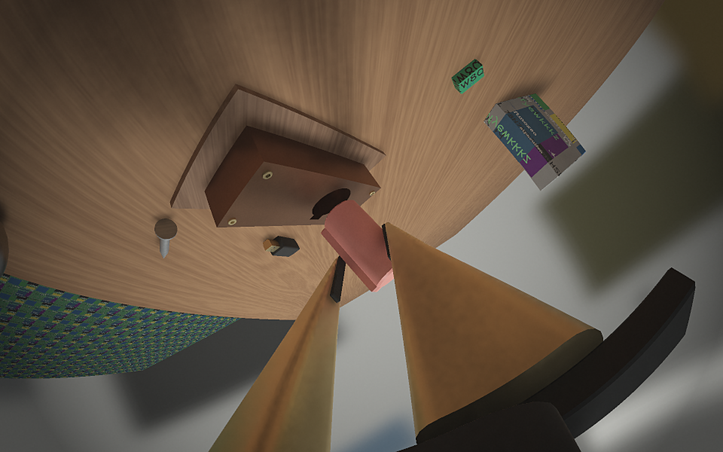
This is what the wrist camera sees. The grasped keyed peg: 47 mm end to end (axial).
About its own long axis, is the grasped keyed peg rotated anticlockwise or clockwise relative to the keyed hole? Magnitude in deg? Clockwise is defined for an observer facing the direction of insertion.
Clockwise, 14°
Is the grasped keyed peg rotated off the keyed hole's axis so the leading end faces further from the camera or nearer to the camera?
Further
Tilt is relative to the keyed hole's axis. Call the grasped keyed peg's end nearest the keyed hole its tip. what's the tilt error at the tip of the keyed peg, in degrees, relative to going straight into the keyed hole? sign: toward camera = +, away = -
-6°
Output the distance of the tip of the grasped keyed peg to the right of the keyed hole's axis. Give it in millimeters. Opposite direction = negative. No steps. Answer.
0
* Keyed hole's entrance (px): (331, 202)
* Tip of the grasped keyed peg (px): (339, 213)
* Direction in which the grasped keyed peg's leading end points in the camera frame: [-0.64, -0.68, 0.35]
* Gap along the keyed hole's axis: 8 mm
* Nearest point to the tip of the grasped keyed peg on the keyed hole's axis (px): (338, 213)
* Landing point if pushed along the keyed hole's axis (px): (332, 202)
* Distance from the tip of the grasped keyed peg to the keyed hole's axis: 1 mm
